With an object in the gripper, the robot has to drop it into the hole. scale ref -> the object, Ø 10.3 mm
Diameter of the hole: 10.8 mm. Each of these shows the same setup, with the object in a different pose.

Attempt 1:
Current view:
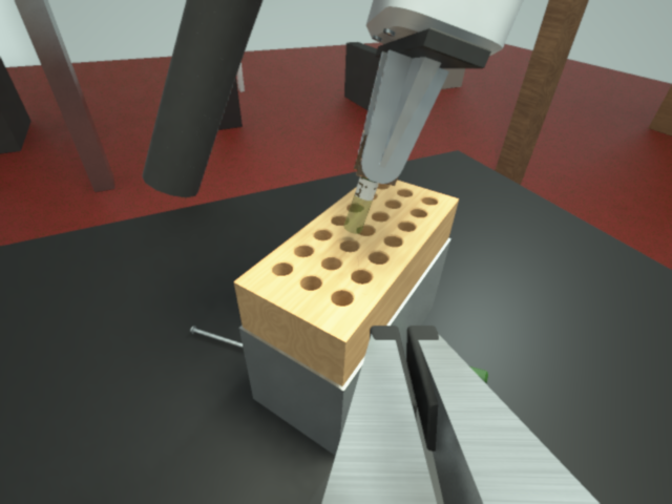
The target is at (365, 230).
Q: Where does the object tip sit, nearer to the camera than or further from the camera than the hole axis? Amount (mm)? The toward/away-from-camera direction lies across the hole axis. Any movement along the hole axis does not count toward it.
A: nearer, 8.6 mm
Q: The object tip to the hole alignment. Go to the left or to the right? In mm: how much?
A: right, 7.6 mm
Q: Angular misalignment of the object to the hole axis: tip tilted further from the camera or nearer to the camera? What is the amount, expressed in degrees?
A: nearer, 15 deg
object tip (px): (352, 230)
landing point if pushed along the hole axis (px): (351, 237)
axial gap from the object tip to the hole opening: 5.3 mm

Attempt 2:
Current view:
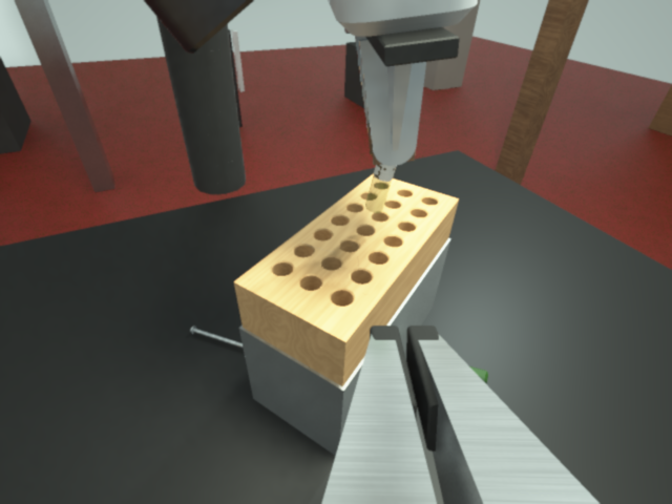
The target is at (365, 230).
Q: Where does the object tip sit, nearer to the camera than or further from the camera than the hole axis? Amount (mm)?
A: further, 2.7 mm
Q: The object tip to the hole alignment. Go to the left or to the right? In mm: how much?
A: left, 3.4 mm
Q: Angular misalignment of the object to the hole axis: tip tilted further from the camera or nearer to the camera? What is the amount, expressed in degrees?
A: nearer, 2 deg
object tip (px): (373, 208)
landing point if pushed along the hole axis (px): (371, 228)
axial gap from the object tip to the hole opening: 13.3 mm

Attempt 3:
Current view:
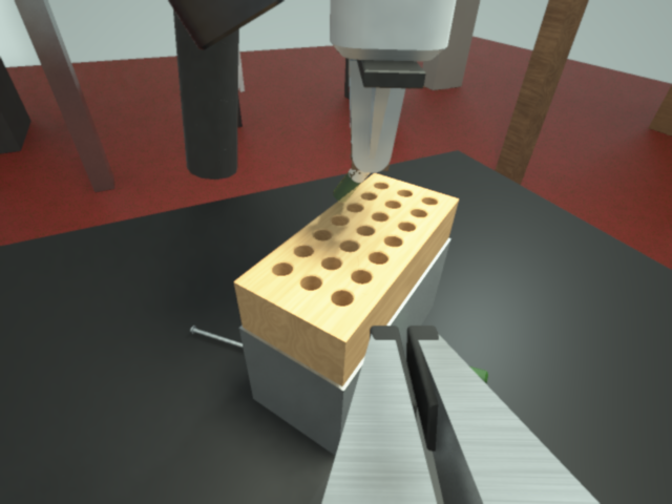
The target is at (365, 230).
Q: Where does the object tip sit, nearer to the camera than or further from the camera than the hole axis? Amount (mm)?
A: further, 29.6 mm
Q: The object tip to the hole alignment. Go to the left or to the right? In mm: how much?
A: right, 17.0 mm
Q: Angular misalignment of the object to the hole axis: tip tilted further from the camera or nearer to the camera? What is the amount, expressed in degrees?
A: further, 14 deg
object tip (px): (339, 196)
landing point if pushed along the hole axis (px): (339, 202)
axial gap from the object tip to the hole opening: 4.3 mm

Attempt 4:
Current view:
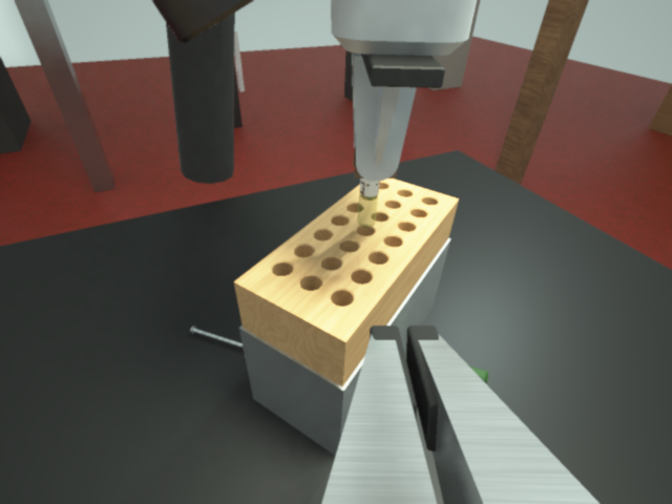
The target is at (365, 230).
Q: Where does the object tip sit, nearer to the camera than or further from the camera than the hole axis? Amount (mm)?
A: 0.0 mm
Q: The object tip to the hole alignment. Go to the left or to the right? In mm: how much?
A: 0.0 mm
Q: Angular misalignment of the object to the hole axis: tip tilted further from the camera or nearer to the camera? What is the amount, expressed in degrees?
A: 0 deg
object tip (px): (366, 222)
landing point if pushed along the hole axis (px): (365, 230)
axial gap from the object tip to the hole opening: 5.2 mm

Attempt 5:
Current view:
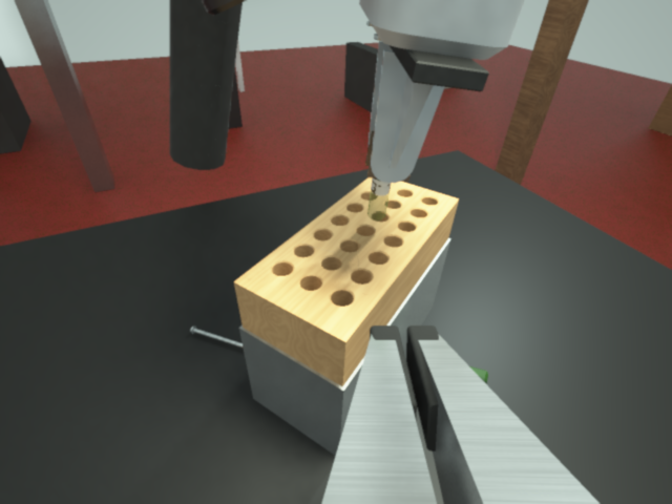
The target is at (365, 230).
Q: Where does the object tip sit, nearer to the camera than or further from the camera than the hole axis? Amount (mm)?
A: further, 5.1 mm
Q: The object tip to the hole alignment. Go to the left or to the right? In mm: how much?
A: left, 5.3 mm
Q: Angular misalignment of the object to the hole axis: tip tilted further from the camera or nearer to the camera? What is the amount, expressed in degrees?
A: further, 13 deg
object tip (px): (376, 215)
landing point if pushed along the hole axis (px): (375, 226)
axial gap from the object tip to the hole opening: 7.7 mm

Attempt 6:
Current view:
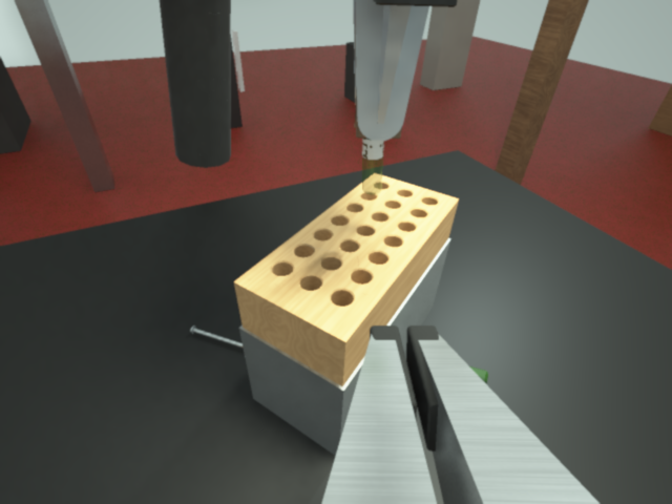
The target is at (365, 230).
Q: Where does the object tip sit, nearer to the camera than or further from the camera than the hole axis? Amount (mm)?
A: nearer, 0.7 mm
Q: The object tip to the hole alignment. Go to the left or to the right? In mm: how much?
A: left, 1.3 mm
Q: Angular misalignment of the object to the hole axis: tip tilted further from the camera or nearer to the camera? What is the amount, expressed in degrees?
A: further, 1 deg
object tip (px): (371, 190)
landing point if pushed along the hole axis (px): (367, 231)
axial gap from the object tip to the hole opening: 26.7 mm

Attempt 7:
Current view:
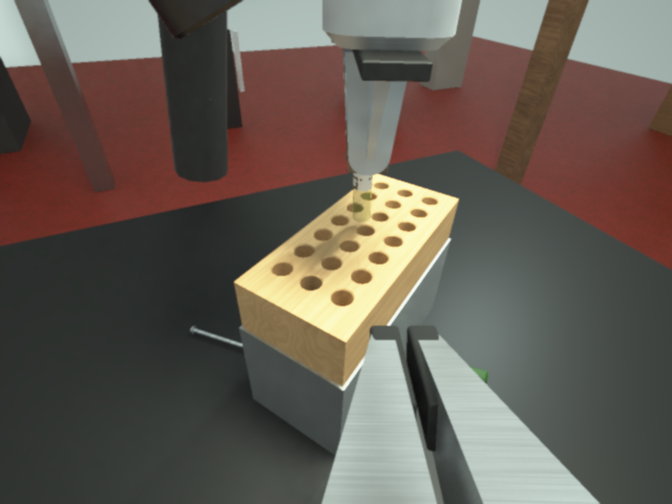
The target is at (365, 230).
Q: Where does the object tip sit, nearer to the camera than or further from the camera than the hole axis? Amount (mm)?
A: further, 4.0 mm
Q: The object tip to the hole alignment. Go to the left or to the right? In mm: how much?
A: right, 3.0 mm
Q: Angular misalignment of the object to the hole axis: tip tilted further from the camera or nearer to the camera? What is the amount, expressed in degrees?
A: nearer, 2 deg
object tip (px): (361, 218)
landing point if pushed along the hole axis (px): (360, 225)
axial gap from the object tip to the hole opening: 5.5 mm

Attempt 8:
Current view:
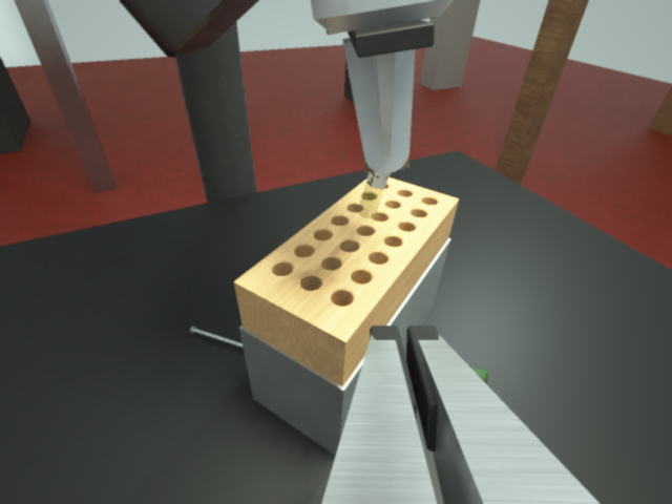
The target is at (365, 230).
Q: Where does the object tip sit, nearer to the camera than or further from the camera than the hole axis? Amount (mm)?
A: nearer, 2.8 mm
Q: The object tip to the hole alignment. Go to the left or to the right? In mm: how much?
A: right, 0.5 mm
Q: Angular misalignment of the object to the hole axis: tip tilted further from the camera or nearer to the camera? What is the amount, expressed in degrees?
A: further, 3 deg
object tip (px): (366, 213)
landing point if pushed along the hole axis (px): (364, 232)
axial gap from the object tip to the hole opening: 13.0 mm
